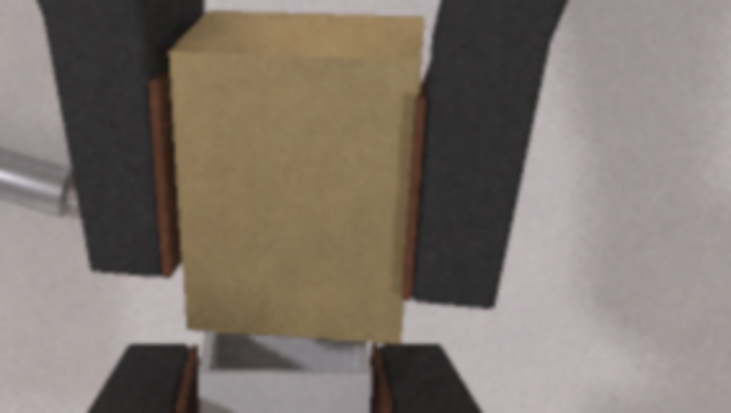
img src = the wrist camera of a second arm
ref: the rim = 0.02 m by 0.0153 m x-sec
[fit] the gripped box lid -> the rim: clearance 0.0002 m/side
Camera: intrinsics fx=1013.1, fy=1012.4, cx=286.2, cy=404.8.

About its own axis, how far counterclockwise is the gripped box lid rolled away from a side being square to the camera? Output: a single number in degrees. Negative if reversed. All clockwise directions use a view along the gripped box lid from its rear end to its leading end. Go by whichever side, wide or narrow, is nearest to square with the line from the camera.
-7
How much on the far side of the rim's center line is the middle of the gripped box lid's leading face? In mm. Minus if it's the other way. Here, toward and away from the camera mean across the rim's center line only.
0.0
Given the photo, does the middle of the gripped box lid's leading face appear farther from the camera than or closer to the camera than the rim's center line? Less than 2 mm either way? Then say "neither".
neither
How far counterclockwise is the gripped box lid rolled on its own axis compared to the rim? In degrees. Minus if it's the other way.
-8
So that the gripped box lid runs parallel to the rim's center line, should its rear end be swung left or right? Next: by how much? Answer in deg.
0°
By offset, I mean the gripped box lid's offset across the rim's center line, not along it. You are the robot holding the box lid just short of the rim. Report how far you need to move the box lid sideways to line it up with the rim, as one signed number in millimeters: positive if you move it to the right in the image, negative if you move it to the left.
-2.2 mm
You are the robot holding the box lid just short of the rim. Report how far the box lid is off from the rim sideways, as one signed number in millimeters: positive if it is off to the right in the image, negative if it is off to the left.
+2.2 mm
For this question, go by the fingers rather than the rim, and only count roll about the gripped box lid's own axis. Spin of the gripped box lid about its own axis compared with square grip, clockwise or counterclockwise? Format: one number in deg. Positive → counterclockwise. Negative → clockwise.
4
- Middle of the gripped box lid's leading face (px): (302, 299)
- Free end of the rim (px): (284, 342)
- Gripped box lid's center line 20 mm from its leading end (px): (304, 134)
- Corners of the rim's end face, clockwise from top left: (206, 313), (362, 313), (371, 374), (198, 374)
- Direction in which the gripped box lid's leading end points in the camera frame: [0.00, 0.84, 0.54]
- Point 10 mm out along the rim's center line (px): (284, 267)
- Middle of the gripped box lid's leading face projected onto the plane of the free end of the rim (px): (302, 343)
